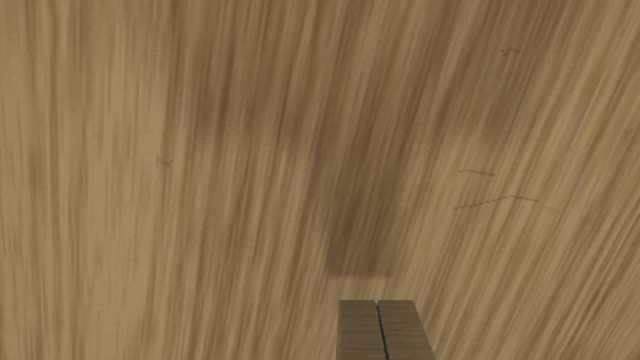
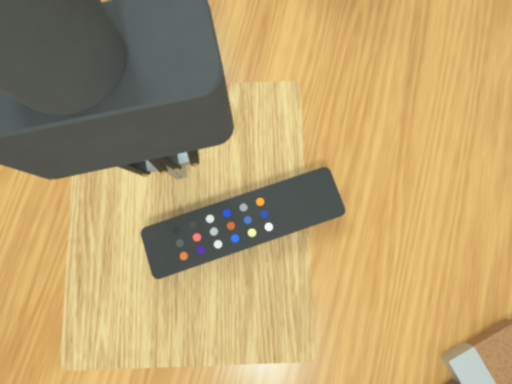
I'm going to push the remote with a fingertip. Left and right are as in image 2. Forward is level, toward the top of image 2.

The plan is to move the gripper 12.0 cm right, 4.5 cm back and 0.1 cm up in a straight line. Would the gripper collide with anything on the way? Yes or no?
Yes
